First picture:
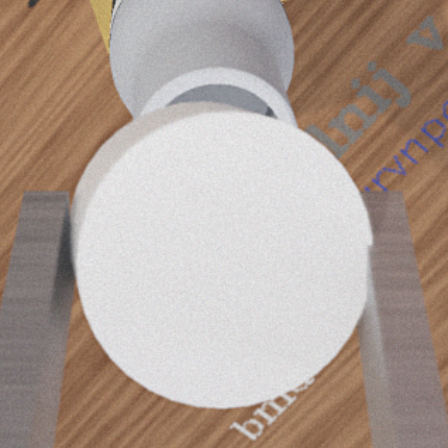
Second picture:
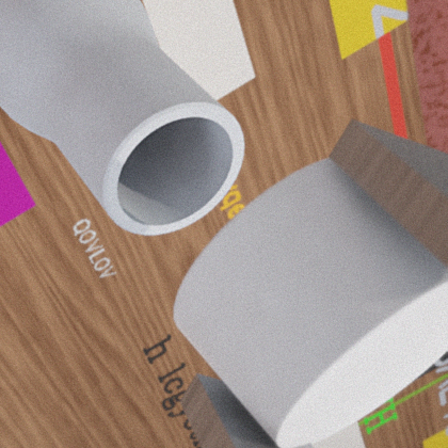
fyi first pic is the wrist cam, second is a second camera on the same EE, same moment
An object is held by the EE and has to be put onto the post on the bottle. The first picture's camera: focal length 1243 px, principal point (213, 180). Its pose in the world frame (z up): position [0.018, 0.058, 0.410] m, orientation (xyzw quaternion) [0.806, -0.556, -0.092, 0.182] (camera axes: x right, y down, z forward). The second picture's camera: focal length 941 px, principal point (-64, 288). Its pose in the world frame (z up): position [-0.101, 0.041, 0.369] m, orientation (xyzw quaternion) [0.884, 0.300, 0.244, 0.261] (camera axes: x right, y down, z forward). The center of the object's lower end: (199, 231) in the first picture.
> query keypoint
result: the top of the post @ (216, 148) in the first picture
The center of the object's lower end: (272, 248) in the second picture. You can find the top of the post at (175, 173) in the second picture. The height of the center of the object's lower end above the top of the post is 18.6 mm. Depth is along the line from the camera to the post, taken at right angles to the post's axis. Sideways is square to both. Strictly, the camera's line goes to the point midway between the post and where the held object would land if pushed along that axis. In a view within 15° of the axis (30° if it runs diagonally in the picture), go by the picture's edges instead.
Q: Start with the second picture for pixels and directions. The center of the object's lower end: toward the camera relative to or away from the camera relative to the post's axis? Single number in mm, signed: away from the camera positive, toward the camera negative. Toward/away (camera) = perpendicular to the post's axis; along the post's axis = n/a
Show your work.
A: The second picture: leading end at (272, 248), post at (175, 173)
The first picture: leading end at (199, 231), post at (216, 148)
Let g be the gap along the axis, d the offset away from the second picture's camera, and s the offset to the right in the second picture
s ≈ 2.1 mm
In the second picture it looks 11.7 mm out along the axis: 0.69 g + 0.72 d - 0.01 s = 11.7
In the first picture it looks 7.2 mm out along the axis: 0.38 g - 0.77 d - 0.52 s = 7.2
Solving: g = 18.6 mm, d = -1.6 mm
Final answer: -1.6
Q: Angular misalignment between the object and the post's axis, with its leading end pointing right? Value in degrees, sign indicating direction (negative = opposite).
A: -2
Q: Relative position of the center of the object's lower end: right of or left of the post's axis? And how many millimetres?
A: right, 2.1 mm
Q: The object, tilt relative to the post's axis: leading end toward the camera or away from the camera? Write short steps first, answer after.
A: If it were straight, the object would be seen about 51° from end-on
It's seen about 68° from end-on
Its rear end leans 68 - 51 = 17° away from the camera, so its leading end points toward the camera
Final answer: toward
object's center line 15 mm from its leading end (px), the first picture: (227, 261)
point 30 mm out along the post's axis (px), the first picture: (237, 284)
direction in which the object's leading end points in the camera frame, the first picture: [-0.16, -0.12, 0.98]
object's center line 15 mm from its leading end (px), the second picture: (385, 363)
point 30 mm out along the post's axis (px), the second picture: (330, 346)
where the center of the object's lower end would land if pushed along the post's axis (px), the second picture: (182, 152)
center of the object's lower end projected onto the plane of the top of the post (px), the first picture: (191, 154)
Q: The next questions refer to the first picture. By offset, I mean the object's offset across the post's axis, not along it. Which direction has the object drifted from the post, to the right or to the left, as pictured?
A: It has drifted to the left.
